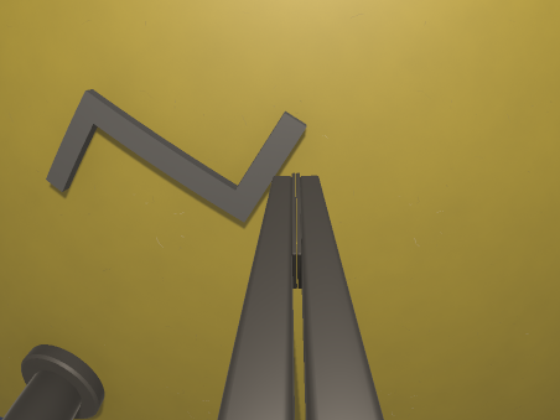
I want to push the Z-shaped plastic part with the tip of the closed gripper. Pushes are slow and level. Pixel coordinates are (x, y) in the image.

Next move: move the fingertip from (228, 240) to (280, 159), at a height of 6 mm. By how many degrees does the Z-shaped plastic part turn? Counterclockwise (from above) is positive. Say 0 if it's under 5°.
27
